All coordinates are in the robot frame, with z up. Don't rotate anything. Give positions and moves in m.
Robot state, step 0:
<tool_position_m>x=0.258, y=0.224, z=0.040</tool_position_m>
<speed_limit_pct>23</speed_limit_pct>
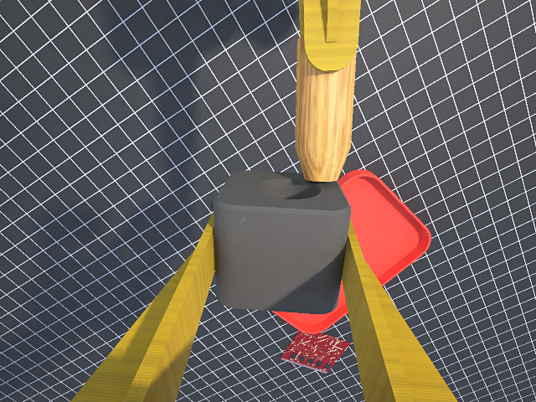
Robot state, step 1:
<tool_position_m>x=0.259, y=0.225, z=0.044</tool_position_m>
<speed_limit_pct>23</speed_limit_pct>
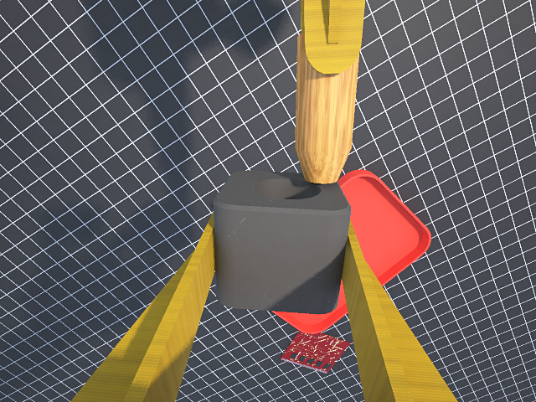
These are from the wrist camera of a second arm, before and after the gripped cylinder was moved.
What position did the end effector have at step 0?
x=0.258, y=0.224, z=0.040

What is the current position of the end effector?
x=0.259, y=0.225, z=0.044
